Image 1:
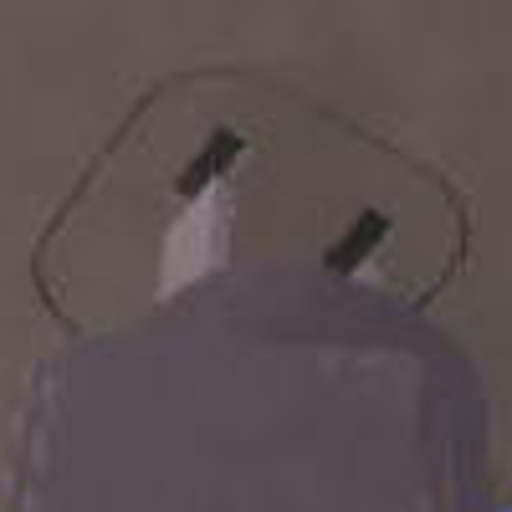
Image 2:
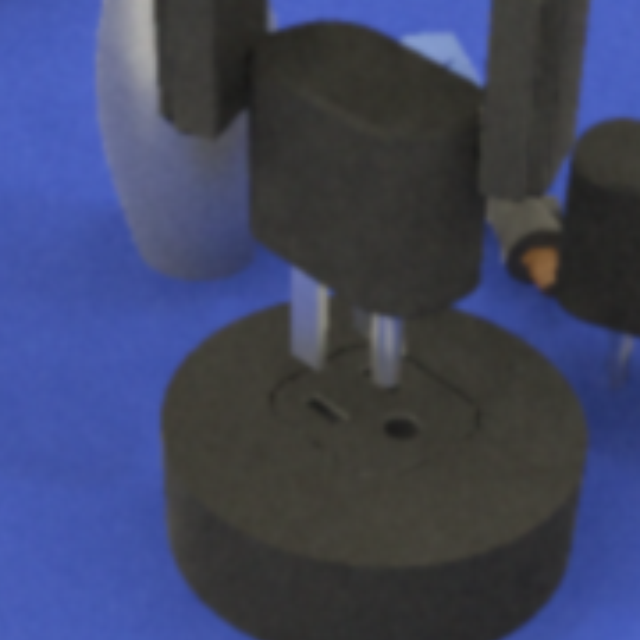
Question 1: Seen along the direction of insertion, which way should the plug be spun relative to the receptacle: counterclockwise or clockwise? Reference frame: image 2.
It should be spun counterclockwise.
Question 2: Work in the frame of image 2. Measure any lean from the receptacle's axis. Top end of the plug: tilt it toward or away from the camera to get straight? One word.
toward
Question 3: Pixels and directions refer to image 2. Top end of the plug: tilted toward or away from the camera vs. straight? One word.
away
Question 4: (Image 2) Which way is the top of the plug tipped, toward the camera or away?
away
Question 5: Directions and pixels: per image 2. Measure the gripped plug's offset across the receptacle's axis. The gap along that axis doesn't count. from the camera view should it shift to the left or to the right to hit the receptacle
to the right
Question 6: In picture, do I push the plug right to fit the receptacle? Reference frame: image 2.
Yes
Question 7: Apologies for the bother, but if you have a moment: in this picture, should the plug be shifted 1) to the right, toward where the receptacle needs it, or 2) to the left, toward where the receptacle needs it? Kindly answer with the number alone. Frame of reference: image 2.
1
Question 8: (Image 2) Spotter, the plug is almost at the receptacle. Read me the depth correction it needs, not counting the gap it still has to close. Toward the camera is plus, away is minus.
+0.6 mm
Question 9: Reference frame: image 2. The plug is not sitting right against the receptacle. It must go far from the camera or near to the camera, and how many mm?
Near to the camera, by 0.6 mm.
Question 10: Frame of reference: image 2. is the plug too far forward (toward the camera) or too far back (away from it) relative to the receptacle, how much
too far back, 0.6 mm
